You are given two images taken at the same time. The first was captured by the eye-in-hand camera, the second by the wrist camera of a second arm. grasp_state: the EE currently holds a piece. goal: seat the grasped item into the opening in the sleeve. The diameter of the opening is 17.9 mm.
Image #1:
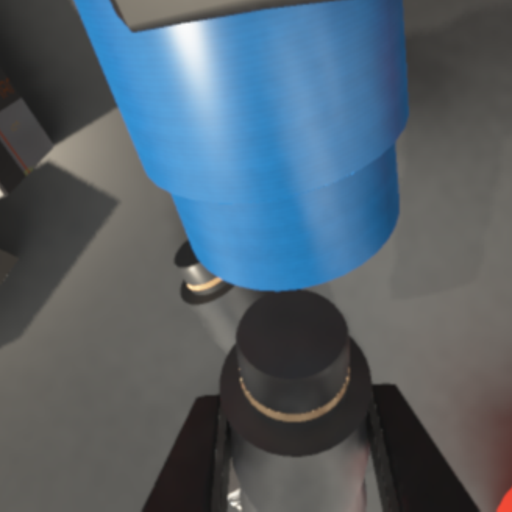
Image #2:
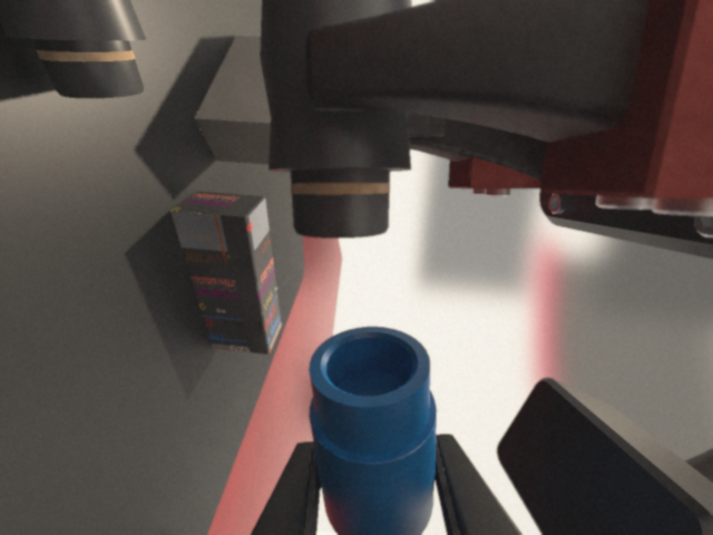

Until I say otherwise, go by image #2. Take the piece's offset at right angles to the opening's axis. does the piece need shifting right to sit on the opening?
yes

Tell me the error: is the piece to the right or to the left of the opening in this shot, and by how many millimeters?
To the left, 3.3 millimeters

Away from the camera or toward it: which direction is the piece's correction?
Toward the camera.

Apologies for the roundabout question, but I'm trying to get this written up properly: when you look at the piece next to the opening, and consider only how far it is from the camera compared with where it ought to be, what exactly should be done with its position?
Move it closer to the camera

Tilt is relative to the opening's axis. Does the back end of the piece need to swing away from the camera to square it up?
No

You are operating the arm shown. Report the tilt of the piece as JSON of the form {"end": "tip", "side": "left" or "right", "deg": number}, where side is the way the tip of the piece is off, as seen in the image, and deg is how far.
{"end": "tip", "side": "left", "deg": 4}

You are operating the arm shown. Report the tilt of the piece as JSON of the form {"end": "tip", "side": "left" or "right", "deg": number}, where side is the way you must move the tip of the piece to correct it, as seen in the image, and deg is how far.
{"end": "tip", "side": "right", "deg": 4}
